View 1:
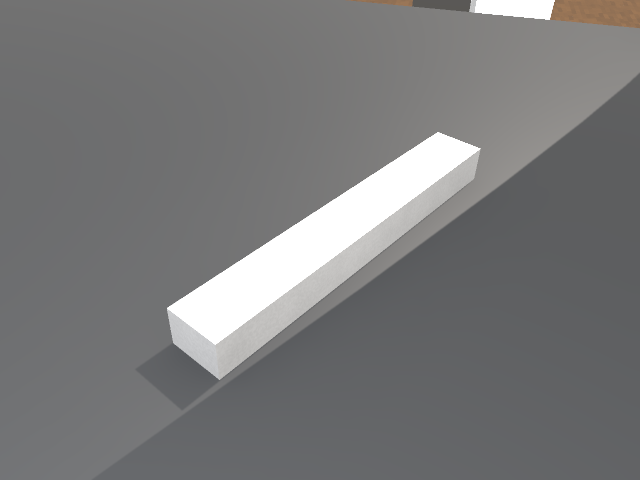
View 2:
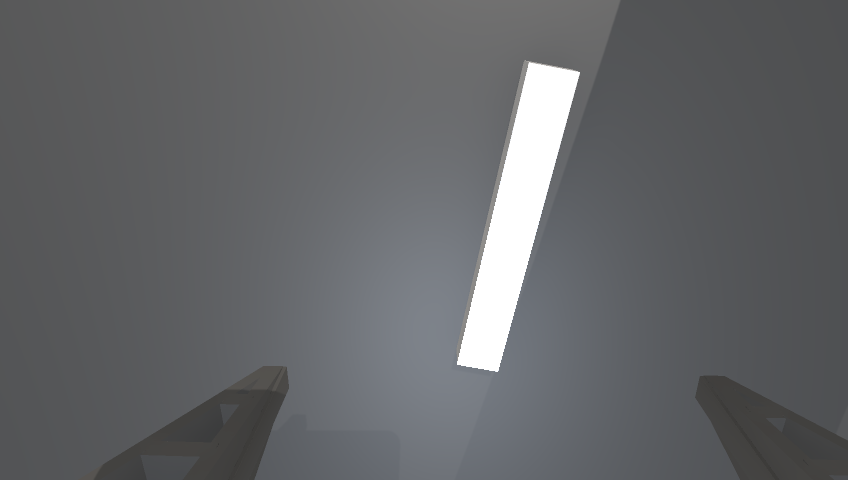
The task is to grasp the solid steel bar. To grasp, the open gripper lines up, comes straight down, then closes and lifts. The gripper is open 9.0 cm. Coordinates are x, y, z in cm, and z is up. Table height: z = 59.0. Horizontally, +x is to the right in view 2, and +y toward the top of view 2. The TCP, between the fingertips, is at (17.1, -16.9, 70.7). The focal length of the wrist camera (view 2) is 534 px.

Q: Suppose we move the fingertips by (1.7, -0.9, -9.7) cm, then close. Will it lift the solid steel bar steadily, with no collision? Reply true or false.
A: false

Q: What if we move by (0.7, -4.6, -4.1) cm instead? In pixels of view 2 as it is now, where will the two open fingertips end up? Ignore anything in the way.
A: (358, 418) and (638, 425)

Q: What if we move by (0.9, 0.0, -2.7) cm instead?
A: (349, 317) and (687, 323)

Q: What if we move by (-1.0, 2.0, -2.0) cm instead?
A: (262, 257) and (634, 262)

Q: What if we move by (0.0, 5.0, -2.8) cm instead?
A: (301, 129) and (686, 130)

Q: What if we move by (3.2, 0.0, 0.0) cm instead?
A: (429, 380) and (847, 390)

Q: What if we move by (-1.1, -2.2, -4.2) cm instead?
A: (297, 354) and (586, 360)
